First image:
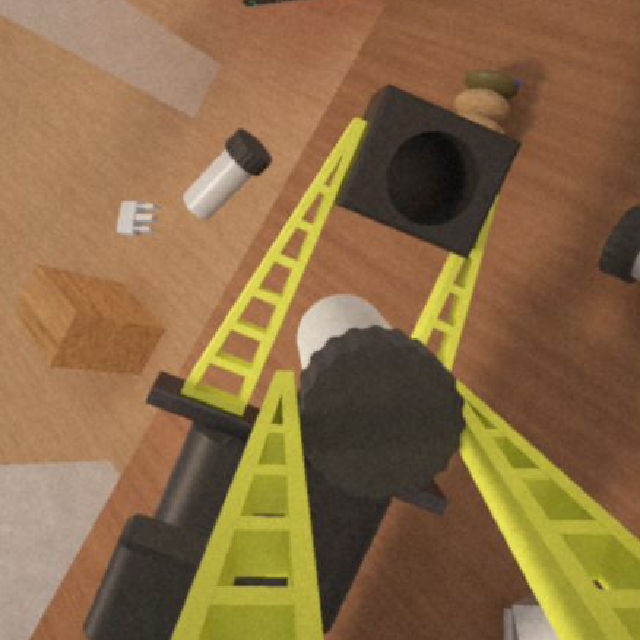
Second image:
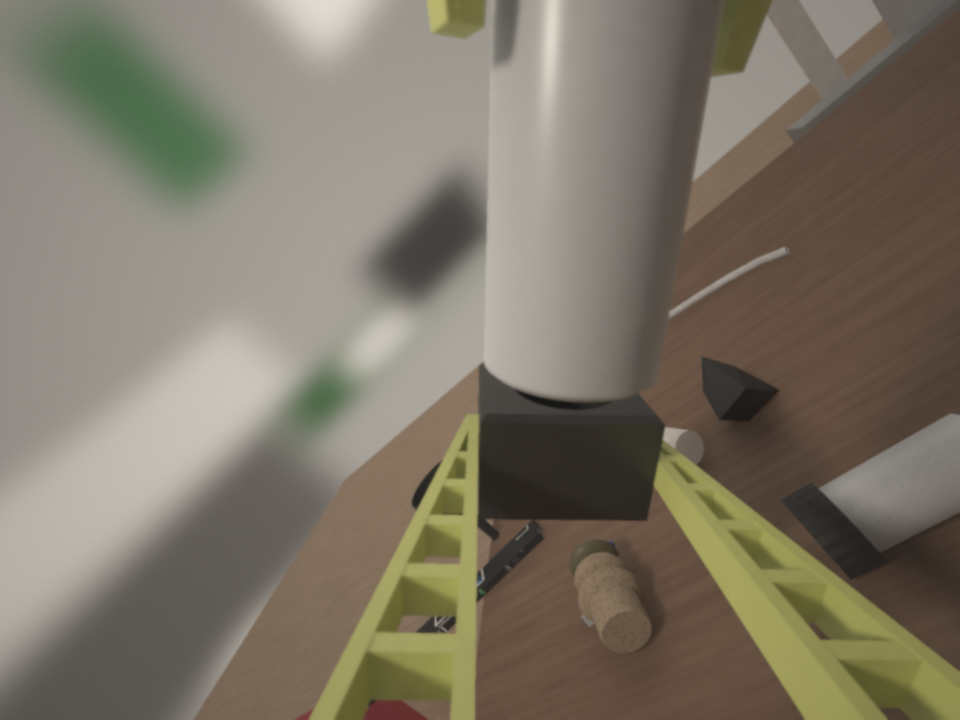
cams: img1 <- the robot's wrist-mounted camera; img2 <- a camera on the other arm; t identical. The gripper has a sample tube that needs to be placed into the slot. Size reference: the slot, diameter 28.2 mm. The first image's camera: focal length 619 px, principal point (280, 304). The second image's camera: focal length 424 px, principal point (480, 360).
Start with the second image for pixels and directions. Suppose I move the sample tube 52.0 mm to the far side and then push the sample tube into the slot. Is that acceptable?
Yes. It's already straight, so go ahead.
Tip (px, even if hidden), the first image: (341, 337)
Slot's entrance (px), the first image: (432, 178)
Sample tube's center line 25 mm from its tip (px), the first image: (354, 364)
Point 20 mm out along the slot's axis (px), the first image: (452, 179)
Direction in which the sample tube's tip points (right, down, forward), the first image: [-0.03, -0.21, 0.98]
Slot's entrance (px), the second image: (563, 386)
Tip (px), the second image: (567, 369)
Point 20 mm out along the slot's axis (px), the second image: (570, 317)
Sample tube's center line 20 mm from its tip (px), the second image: (581, 225)
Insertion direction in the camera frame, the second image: [-0.02, 0.94, 0.35]
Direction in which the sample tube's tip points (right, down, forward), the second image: [-0.02, 0.94, 0.34]
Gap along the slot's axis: 25.1 mm
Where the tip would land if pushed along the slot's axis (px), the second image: (553, 509)
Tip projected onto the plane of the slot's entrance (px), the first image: (331, 316)
